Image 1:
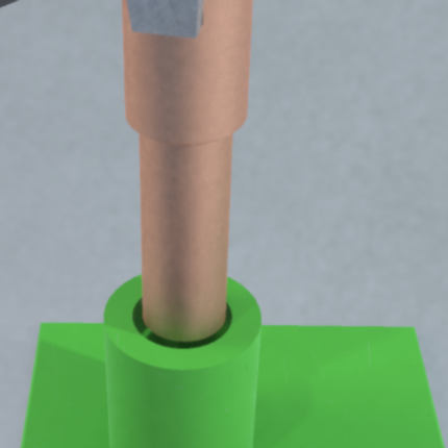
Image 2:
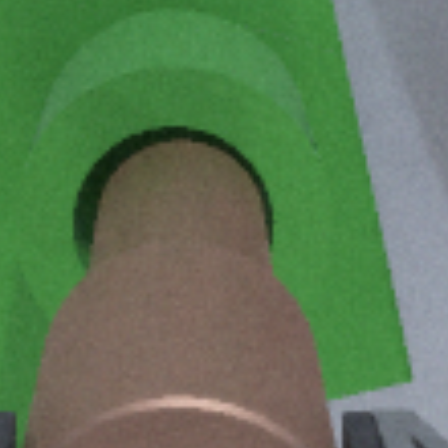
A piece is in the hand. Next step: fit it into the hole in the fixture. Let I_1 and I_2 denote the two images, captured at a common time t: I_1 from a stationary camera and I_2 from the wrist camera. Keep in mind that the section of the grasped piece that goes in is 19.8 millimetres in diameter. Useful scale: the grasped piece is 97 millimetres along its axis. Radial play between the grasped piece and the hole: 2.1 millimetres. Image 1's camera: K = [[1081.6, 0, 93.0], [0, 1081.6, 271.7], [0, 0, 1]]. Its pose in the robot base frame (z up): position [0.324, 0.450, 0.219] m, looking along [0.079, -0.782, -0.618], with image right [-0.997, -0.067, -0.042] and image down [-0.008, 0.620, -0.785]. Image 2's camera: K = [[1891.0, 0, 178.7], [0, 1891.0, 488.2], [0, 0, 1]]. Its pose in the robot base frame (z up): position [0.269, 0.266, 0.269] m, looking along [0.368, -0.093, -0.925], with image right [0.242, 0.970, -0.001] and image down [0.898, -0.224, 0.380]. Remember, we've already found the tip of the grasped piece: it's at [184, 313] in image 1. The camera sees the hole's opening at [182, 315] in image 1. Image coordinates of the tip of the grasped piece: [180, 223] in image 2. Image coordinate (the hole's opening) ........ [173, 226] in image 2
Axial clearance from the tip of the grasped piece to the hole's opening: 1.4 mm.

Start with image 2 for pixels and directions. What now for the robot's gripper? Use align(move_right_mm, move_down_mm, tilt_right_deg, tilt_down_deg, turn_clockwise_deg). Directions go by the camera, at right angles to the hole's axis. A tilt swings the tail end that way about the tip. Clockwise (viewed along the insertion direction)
align(-0.9, 0.7, 0, 0, 0)

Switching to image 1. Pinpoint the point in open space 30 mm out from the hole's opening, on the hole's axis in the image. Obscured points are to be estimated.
[183, 213]

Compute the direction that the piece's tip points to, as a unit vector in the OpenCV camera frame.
[0.04, 0.79, 0.62]

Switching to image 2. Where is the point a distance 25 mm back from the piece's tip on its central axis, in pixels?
[180, 283]

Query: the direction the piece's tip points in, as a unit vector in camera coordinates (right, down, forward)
[0.00, -0.38, 0.92]

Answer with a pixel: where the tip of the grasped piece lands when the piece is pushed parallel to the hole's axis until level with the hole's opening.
[180, 221]

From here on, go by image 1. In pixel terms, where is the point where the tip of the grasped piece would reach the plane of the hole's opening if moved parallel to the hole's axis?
[183, 318]
